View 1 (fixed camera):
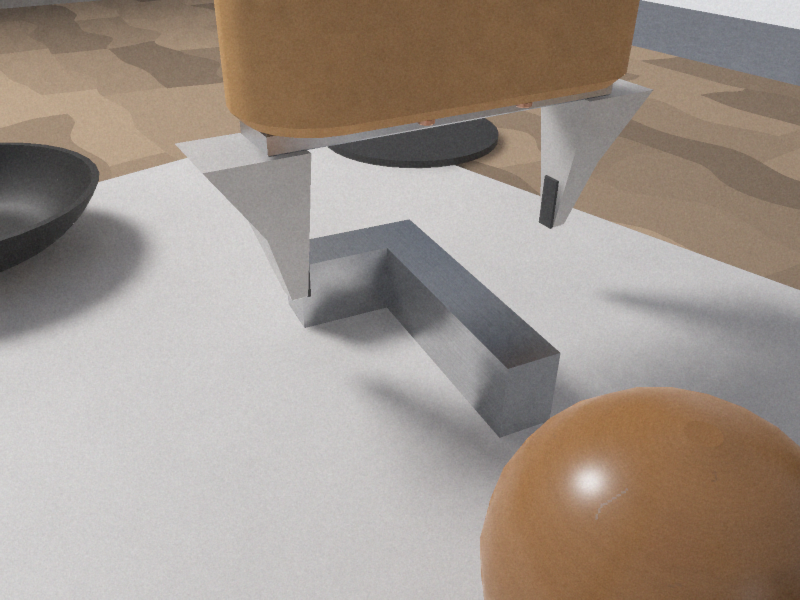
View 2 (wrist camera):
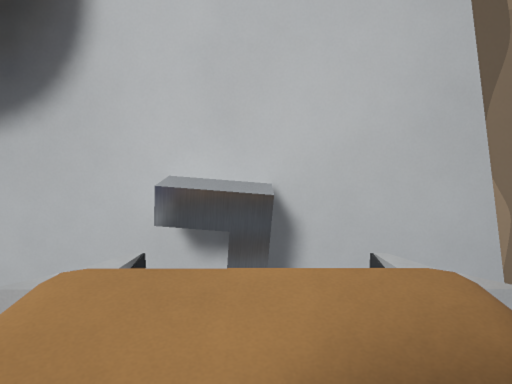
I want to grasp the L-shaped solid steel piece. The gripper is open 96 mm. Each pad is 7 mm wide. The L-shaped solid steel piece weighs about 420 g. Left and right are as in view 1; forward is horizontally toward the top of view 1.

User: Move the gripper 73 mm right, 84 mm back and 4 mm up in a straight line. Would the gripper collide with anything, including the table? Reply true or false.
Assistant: true
